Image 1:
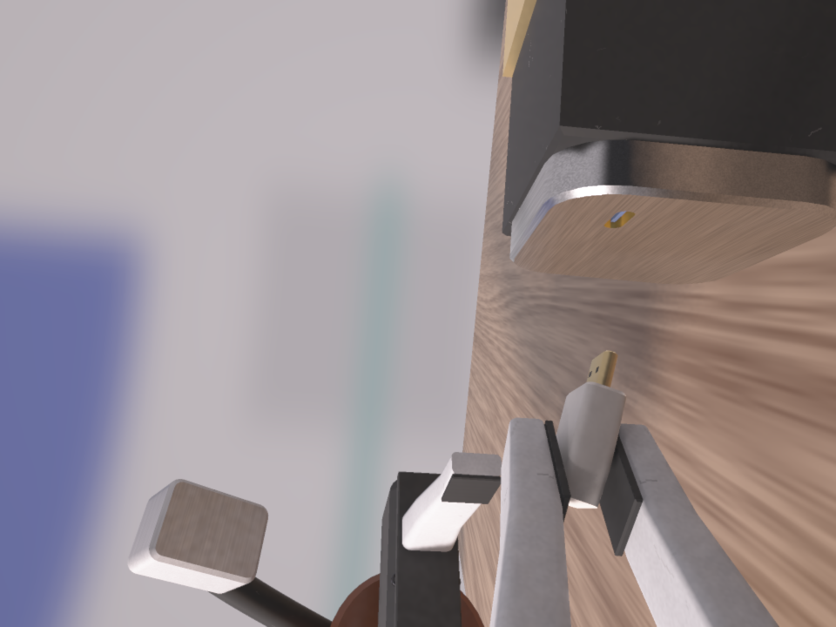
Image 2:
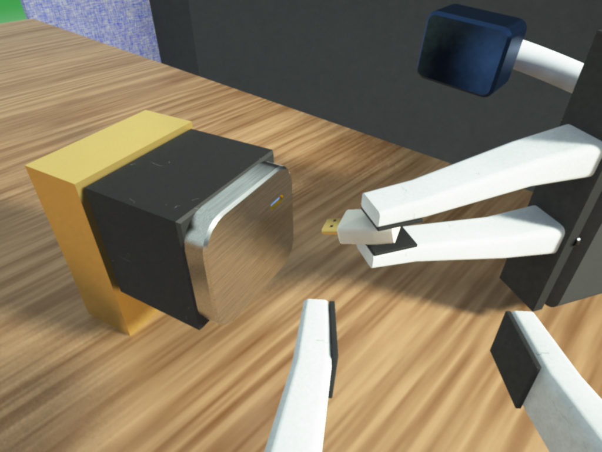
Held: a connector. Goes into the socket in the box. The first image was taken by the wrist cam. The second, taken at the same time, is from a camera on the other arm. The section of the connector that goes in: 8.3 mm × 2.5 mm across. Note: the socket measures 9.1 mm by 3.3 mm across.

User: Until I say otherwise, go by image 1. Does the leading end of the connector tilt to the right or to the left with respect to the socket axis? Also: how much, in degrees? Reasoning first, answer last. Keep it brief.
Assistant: Leading end at [604, 356]
20 mm back along its center line: [577, 467]
If it were straight, that would be at [600, 473]
The difference has a component of 22.9 px to the left
At about 6.19 px/mm, that's 22.9 / 6.19 = 3.7 mm
Its rear end leans asin(3.7 / 20) = 11° that way, so its leading end points to the right
Answer: 11° right
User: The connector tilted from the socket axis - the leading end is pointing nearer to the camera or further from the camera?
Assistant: Further
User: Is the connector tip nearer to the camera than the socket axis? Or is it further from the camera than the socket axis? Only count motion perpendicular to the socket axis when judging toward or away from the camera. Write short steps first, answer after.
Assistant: Image 1: leading end at [604, 356], socket at [619, 220]
Image 2: leading end at [325, 226], socket at [276, 202]
Let g be the gap along the axis, d the offset away from image 1's camera, and s the offset to the right in image 1
s ≈ -1.6 mm
In image 1 it looks 23.8 mm out along the axis: 0.94 g + 0.33 d = 23.8
In image 2 it looks 3.0 mm across the axis (down is positive): 0.84 d + 0.55 s = 3.0
Solving: g = 23.7 mm, d = 4.6 mm
Answer: Further
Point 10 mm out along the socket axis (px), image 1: [617, 275]
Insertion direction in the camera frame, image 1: [0.09, -0.98, 0.17]
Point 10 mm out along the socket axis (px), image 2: [299, 209]
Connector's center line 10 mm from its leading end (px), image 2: [351, 226]
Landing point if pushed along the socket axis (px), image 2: [269, 208]
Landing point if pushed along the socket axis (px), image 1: [609, 228]
